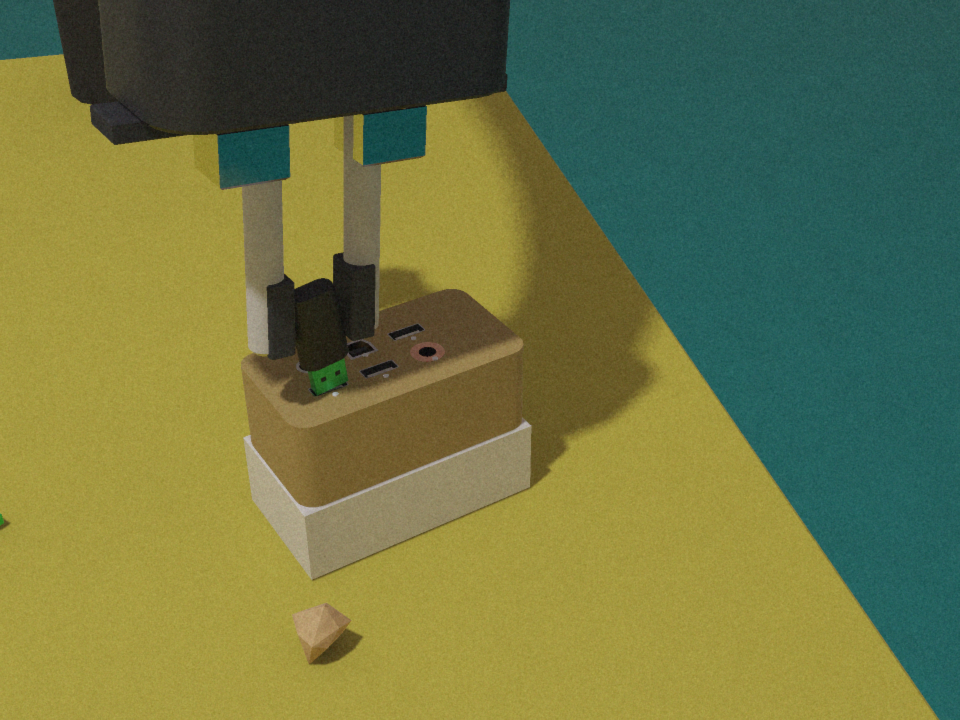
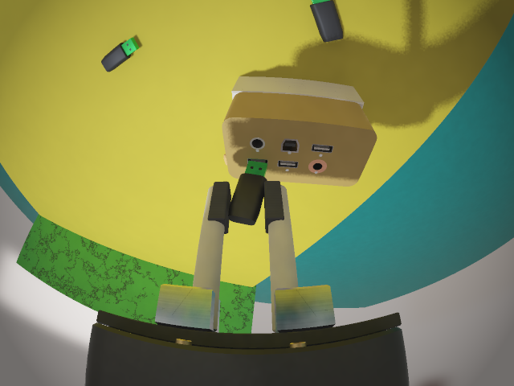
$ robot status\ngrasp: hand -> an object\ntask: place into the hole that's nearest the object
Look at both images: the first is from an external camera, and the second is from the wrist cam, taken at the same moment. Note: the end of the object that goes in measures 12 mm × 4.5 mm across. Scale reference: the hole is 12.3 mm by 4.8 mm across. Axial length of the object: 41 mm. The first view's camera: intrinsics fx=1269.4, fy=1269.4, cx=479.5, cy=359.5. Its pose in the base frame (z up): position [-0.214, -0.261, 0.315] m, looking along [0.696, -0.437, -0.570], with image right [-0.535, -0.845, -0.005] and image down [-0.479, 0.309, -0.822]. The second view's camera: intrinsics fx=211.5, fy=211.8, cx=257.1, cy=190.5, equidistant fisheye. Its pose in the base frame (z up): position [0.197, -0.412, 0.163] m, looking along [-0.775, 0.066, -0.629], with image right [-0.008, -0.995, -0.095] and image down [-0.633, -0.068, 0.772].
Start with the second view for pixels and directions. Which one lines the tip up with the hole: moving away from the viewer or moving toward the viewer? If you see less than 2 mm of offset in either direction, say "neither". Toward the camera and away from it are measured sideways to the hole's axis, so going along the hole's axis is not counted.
neither
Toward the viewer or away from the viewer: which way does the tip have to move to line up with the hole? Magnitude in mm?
0.5 mm toward
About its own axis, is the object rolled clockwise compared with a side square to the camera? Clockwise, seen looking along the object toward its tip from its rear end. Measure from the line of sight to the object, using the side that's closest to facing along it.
No
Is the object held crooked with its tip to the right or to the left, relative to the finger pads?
Right
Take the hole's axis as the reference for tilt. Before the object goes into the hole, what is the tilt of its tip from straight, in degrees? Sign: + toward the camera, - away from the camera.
+5°
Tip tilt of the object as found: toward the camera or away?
As found, the tip is tilted 5° toward the camera.
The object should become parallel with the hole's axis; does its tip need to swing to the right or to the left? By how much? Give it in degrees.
7 deg left
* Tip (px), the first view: [330, 384]
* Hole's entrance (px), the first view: [328, 386]
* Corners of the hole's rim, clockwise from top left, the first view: [308, 389], [341, 377], [347, 384], [315, 396]
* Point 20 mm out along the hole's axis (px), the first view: [323, 337]
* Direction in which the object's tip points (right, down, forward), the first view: [0.07, 0.74, 0.67]
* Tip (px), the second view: [258, 164]
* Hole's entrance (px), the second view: [257, 162]
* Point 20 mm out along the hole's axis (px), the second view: [254, 186]
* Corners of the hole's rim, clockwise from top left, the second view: [247, 158], [267, 160], [267, 165], [248, 164]
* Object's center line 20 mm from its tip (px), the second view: [250, 189]
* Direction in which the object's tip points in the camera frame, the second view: [0.22, -0.80, 0.56]
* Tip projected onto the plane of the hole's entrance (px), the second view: [258, 162]
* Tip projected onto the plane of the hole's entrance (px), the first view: [330, 387]
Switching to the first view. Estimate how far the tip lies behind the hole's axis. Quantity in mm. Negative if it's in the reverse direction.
-0.4
